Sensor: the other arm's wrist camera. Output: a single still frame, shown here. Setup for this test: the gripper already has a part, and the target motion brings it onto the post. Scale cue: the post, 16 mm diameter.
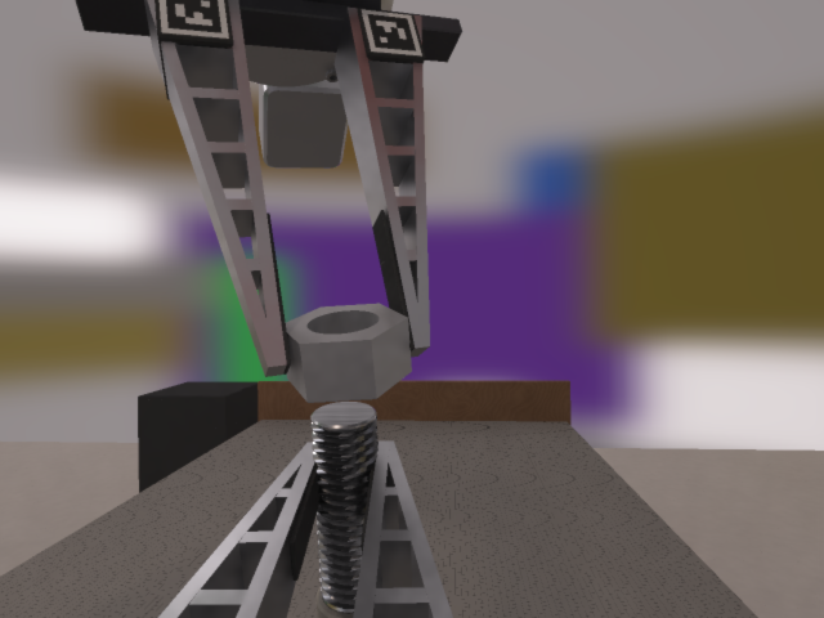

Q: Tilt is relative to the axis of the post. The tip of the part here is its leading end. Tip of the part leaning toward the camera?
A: No
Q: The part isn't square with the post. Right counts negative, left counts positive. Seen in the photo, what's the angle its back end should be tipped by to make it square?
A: -3°
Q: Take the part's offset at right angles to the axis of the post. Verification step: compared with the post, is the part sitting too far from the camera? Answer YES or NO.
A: YES
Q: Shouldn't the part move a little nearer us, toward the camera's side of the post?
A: Yes
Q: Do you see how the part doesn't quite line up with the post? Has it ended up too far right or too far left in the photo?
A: It's ended up too far right.
